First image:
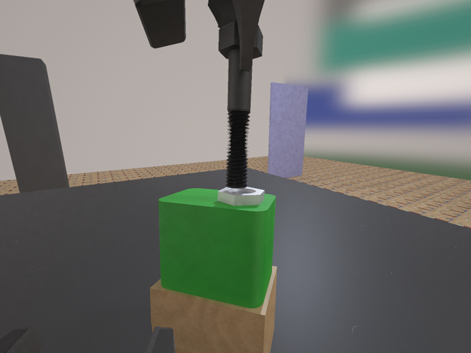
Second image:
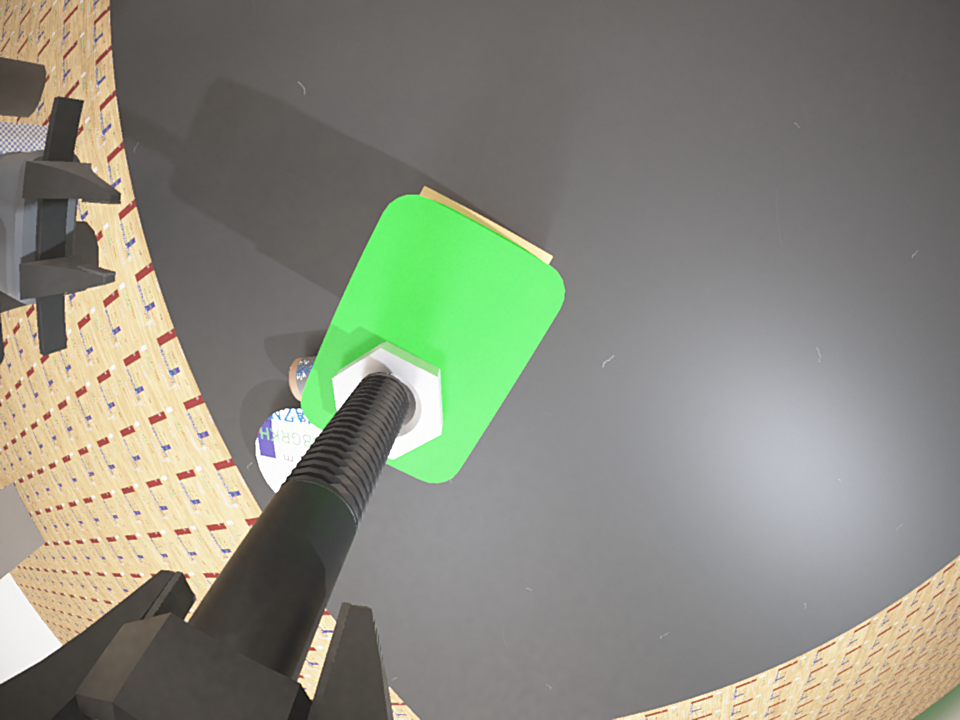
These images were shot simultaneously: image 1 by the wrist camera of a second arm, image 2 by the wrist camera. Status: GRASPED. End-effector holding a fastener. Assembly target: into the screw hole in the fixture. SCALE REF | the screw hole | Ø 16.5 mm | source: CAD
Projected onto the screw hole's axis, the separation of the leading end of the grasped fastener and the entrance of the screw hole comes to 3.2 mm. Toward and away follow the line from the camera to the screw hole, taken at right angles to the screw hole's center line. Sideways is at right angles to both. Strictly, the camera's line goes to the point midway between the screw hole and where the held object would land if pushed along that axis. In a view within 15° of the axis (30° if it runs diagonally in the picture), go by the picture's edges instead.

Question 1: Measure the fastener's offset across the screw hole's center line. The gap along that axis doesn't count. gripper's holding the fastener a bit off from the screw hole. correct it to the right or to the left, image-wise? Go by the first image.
to the right
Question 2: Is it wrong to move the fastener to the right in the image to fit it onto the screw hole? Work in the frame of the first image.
No
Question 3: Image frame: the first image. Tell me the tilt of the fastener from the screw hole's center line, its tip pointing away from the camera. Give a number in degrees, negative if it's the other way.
+2
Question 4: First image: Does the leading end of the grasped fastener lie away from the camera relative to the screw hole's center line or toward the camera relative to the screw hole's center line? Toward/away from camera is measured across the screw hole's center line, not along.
toward
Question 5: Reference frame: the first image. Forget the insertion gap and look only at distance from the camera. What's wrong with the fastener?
Too close to the camera.
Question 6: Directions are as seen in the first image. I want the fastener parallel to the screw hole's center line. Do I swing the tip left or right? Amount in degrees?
0°
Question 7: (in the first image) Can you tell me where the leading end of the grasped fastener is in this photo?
(236, 186)
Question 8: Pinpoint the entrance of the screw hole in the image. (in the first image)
(241, 190)
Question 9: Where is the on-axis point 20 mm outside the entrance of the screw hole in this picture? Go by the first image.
(242, 162)
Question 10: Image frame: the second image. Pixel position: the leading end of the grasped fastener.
(382, 398)
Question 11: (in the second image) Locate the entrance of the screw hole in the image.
(386, 406)
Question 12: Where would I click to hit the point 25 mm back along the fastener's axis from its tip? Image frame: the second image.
(356, 442)
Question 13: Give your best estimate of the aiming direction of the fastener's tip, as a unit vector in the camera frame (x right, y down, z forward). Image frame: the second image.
[0.04, -0.32, 0.95]
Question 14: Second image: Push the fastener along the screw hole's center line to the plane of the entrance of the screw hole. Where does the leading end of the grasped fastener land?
(385, 393)
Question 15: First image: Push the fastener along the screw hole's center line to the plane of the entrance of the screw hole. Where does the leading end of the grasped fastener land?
(236, 190)
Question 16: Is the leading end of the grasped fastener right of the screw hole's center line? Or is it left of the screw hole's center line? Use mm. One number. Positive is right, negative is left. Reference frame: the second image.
-2
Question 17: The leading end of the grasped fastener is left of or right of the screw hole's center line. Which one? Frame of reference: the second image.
left
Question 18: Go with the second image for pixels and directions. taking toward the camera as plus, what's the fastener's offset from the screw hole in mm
+4 mm
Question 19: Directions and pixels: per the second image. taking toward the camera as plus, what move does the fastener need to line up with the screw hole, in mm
-4 mm
